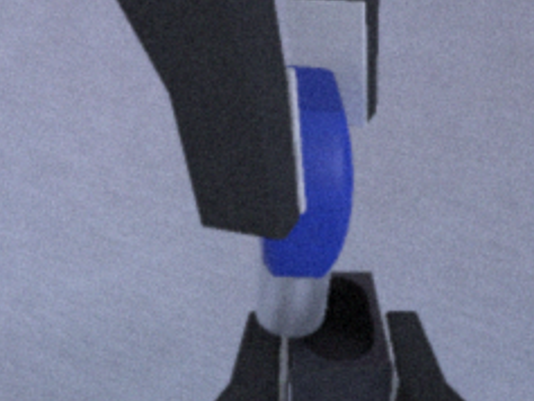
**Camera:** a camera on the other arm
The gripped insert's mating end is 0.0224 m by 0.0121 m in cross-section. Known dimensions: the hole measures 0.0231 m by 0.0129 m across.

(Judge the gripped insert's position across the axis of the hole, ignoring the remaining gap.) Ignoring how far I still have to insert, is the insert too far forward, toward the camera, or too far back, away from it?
It's too far back.
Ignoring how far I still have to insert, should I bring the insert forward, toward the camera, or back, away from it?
I should bring it forward.
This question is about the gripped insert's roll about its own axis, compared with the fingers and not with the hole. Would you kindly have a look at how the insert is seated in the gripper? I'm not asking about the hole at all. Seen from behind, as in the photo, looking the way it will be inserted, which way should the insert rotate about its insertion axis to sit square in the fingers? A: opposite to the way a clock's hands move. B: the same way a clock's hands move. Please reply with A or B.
B
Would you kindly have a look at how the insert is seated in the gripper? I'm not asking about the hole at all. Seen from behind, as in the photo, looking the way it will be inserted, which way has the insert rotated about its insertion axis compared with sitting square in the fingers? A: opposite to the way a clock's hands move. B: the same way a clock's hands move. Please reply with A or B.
A
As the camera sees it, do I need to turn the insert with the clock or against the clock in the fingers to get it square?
with
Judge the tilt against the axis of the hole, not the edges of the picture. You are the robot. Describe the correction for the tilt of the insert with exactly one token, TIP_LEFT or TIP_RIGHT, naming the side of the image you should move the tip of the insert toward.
TIP_RIGHT
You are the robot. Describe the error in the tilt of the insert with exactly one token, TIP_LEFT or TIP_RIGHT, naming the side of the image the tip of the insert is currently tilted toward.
TIP_LEFT
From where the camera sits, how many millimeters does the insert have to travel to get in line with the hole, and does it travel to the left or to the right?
8.9 mm, to the right
